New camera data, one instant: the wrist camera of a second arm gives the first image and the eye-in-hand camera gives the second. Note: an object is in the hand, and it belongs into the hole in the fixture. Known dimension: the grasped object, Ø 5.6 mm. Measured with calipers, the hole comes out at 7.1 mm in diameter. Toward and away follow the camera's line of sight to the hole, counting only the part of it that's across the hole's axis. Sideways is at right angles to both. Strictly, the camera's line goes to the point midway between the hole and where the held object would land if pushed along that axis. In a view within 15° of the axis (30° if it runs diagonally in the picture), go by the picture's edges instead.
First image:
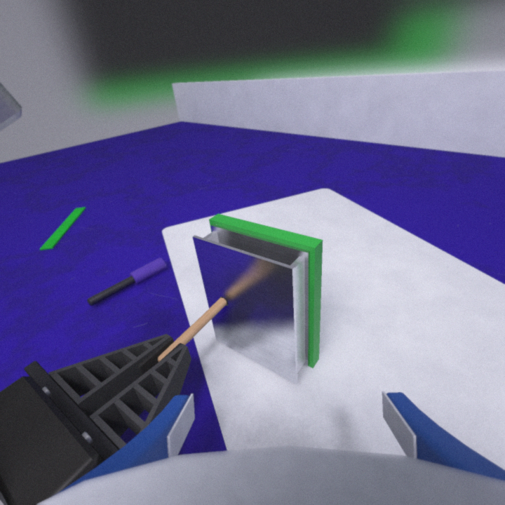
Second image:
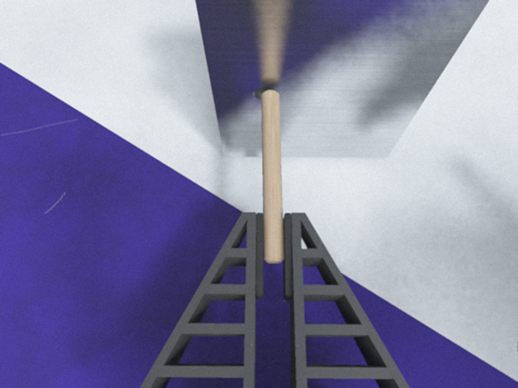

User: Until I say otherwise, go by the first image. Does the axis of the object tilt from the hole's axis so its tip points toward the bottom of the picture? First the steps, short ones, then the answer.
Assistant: Tip at (224, 300)
30 mm back along its center line: (190, 333)
If it were straight, that would be at (189, 331)
The difference has a component of 1.8 px toward the bottom of the picture
At about 1.78 px/mm, that's 1.8 / 1.78 = 1.0 mm
Its tail end leans asin(1.0 / 30) = 2° that way, so its tip points toward the top of the picture
Answer: no
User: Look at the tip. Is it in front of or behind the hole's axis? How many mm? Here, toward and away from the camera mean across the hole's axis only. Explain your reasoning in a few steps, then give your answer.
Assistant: The first image: tip at (224, 300), hole at (223, 301)
The second image: tip at (270, 93), hole at (264, 93)
Let g be the gap along the axis, d the offset away from the first image's camera, and s the offset downward in the first image
s ≈ -0.3 mm
In the first image it looks -0.4 mm out along the axis: 0.86 g + 0.51 d = -0.4
In the second image it looks 1.7 mm across the axis (right is positive): -0.66 d + 0.75 s = 1.7
Solving: g = 1.3 mm, d = -2.9 mm
Answer: 2.9 mm in front
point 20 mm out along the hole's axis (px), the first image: (202, 320)
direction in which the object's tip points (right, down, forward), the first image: [0.57, -0.51, 0.64]
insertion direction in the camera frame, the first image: [0.59, -0.48, 0.65]
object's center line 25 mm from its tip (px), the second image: (271, 168)
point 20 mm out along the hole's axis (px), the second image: (264, 151)
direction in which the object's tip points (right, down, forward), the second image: [-0.01, -0.95, 0.32]
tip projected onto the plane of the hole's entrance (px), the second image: (270, 89)
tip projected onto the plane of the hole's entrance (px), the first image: (225, 299)
